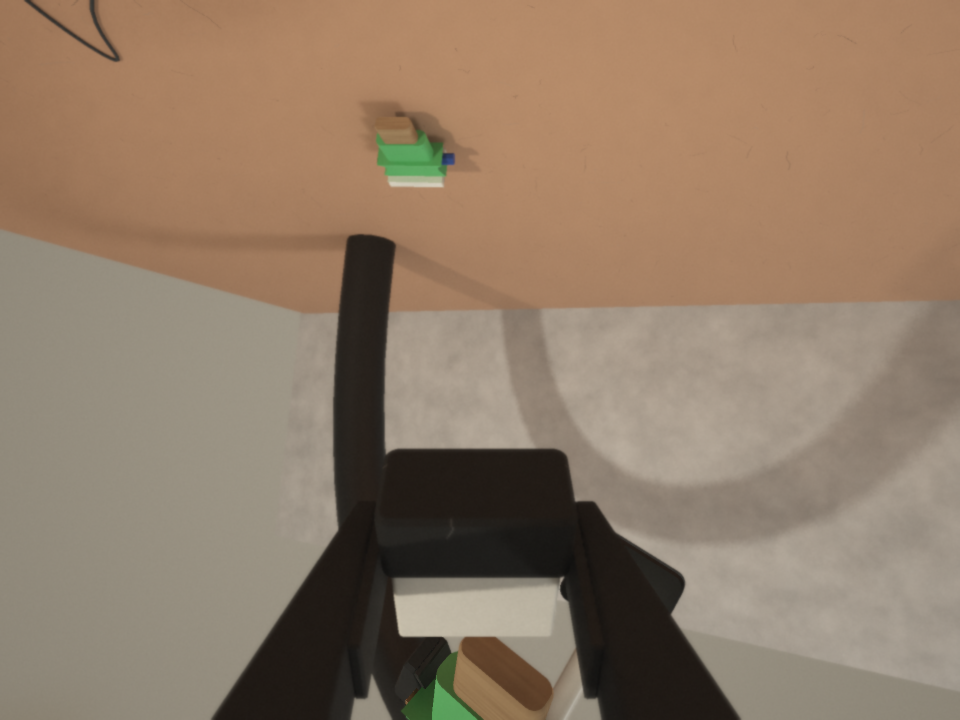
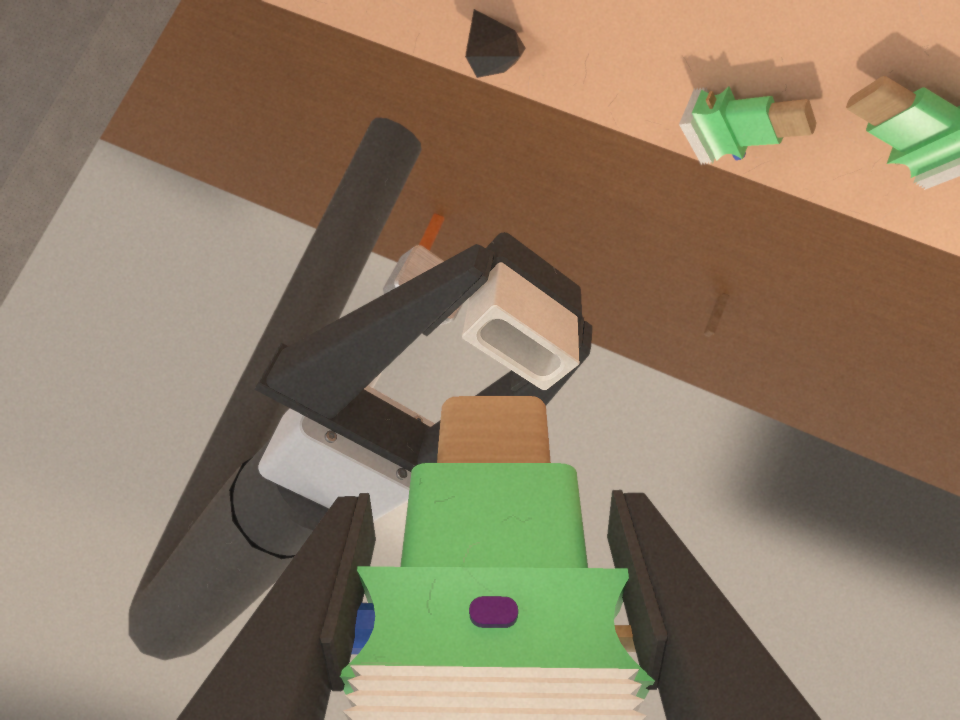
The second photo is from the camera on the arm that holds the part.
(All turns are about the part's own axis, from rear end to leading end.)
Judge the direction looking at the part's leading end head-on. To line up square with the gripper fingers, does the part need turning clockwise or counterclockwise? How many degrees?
0°
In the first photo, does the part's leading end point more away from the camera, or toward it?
toward
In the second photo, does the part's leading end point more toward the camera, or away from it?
away
